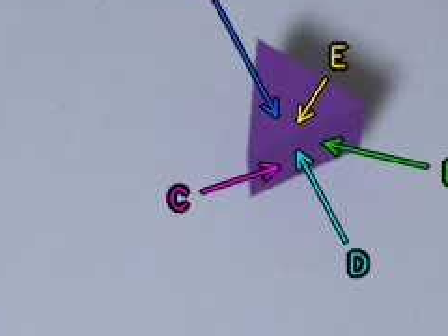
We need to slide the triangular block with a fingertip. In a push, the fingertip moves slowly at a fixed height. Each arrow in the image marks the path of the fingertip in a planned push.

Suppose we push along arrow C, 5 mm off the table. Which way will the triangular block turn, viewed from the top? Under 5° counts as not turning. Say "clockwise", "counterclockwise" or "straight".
counterclockwise
